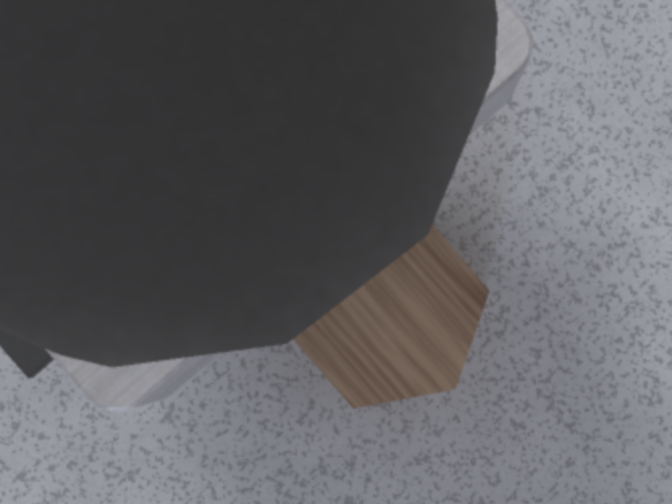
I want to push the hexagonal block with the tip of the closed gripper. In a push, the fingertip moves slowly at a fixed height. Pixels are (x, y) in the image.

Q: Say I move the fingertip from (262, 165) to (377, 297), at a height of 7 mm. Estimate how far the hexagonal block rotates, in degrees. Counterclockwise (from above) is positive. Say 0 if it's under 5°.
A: 0
